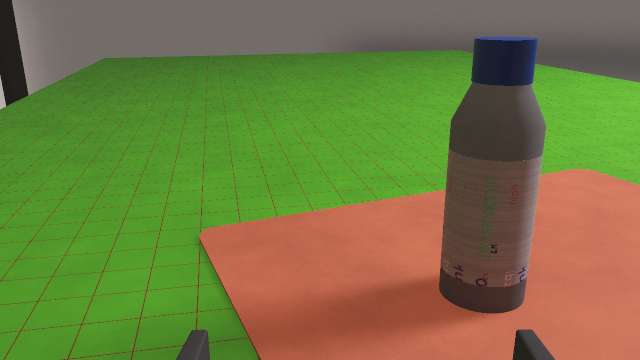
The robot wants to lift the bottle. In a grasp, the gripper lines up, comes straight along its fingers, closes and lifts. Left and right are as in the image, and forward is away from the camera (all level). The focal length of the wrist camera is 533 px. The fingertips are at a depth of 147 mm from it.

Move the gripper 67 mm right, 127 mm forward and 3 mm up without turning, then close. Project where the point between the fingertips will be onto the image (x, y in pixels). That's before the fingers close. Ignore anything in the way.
(477, 186)

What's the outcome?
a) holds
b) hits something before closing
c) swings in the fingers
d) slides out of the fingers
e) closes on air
a

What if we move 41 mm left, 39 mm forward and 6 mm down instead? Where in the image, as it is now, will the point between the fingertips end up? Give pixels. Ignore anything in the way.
(234, 294)
